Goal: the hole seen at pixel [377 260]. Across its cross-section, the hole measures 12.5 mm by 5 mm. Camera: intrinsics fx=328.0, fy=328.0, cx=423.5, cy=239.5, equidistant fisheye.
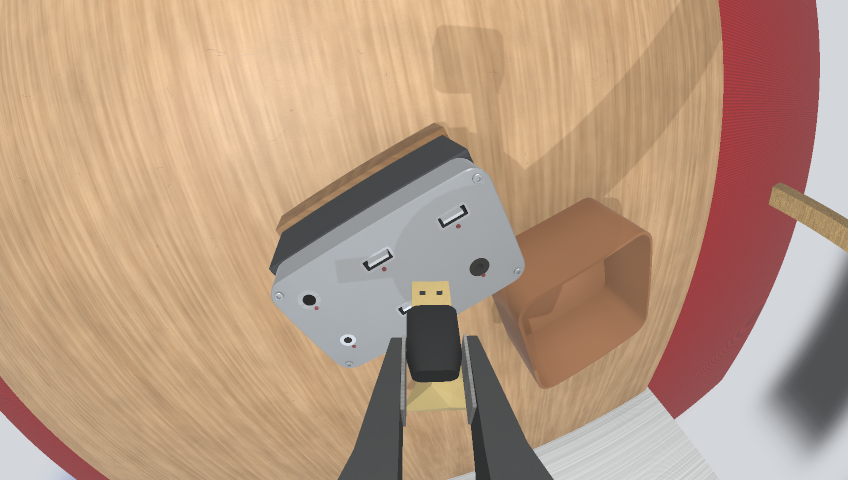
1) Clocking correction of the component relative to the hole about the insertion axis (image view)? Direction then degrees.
CCW 27 deg
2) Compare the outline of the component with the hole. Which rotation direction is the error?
Clockwise
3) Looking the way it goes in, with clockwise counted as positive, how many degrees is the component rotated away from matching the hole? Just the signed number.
+27
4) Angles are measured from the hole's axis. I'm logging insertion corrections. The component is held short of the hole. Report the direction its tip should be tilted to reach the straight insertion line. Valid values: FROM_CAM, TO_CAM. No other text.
FROM_CAM
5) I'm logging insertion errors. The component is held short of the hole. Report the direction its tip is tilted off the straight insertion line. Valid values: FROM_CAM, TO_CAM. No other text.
TO_CAM
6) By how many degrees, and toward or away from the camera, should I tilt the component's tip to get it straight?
5 degrees, away from the camera.
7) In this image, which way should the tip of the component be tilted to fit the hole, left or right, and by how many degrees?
Left, 12 degrees
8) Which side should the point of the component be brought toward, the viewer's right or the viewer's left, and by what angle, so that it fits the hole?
The viewer's left, 12°
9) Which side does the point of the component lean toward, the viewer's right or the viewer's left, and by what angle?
The viewer's right, 12°
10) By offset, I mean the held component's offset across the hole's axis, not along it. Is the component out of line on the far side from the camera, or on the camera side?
On the camera side, 4 mm.
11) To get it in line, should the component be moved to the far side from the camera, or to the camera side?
To the far side from the camera, 4 mm.
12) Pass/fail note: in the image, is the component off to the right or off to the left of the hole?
Off to the right
